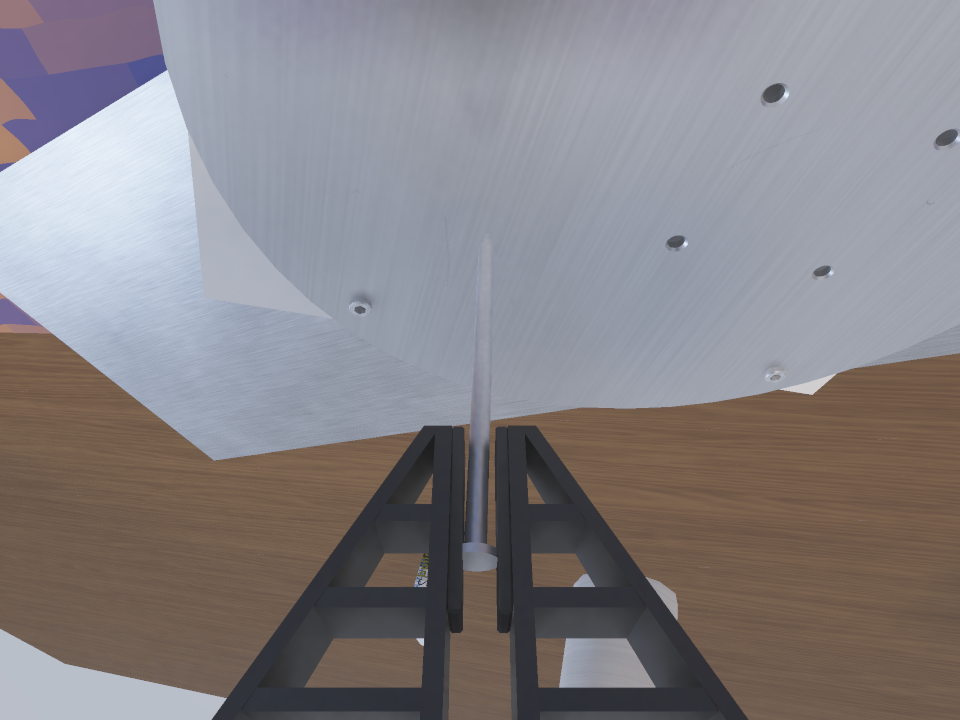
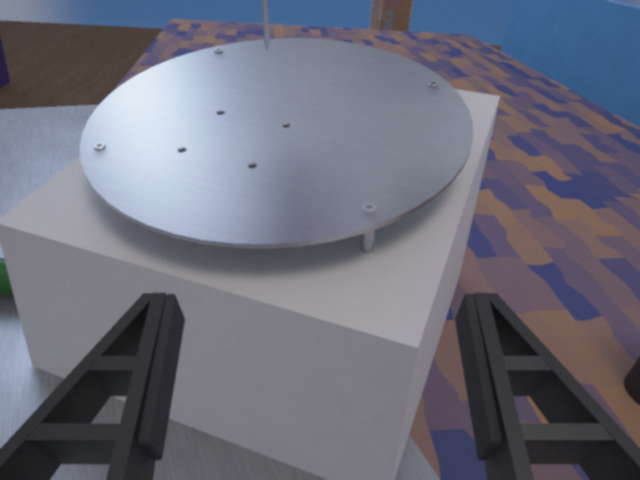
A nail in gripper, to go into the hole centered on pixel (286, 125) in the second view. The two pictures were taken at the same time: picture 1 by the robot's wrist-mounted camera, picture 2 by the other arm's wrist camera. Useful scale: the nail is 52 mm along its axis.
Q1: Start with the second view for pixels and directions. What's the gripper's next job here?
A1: Move the nail 5.5 mm to the right and 44.4 mm nearer to the camera. Then slide it straight in.
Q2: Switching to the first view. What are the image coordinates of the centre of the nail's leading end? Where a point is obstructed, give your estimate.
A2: [487, 233]
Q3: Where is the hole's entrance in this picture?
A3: [774, 95]
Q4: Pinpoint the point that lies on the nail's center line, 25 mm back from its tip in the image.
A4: [482, 361]
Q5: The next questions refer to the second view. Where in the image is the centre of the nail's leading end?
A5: [267, 50]
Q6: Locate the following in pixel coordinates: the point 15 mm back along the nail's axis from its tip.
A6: [265, 16]
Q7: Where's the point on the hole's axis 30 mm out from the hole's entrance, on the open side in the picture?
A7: [281, 54]
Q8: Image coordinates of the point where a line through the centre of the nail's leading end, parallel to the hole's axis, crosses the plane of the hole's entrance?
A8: [269, 77]
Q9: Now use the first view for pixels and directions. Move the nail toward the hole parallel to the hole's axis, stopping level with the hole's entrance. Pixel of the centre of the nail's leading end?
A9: [486, 179]
